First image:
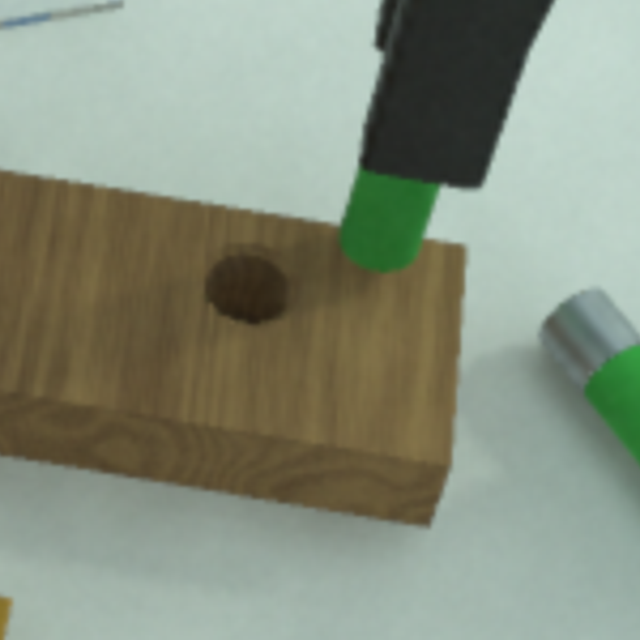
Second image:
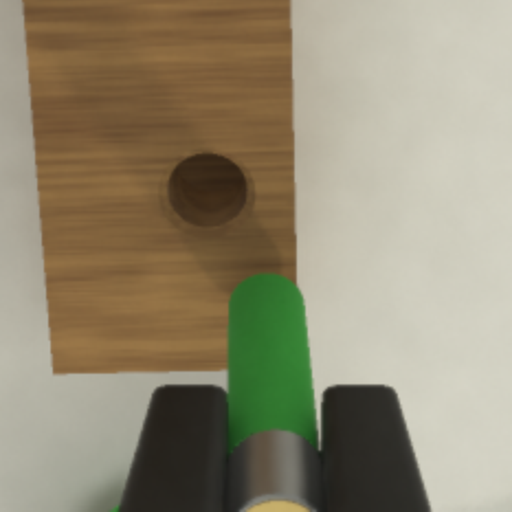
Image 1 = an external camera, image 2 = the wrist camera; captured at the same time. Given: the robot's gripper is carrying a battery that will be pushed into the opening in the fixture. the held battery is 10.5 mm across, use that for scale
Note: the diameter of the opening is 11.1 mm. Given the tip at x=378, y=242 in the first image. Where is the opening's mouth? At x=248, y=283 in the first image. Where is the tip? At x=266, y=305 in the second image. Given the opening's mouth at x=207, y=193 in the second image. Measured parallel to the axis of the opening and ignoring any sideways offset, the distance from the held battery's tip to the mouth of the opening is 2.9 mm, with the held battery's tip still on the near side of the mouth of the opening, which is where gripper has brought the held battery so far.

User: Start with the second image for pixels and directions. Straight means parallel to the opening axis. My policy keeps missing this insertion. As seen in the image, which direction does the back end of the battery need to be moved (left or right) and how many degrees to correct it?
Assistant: Left, 2 degrees
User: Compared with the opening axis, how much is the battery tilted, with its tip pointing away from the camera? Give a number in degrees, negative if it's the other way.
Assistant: -1
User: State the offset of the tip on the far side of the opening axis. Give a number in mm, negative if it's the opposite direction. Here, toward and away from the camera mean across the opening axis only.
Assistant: +14.7
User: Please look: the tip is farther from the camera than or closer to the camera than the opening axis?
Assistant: Farther
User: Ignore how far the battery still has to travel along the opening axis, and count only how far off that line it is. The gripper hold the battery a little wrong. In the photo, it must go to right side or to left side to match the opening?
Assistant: Left side
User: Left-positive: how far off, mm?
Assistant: -9.2 mm
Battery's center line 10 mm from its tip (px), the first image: x=394, y=192
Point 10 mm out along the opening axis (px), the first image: x=260, y=235
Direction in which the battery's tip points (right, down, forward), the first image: [-0.06, 0.62, 0.78]
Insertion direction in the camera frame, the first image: [-0.03, 0.60, 0.80]
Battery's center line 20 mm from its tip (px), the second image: x=270, y=394
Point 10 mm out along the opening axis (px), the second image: x=202, y=226
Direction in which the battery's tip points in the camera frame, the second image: [-0.03, -0.26, 0.96]
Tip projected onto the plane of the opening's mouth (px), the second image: x=266, y=295
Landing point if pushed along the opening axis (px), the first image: x=374, y=256
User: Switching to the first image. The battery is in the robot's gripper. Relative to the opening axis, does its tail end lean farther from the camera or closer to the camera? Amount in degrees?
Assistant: 2 deg farther
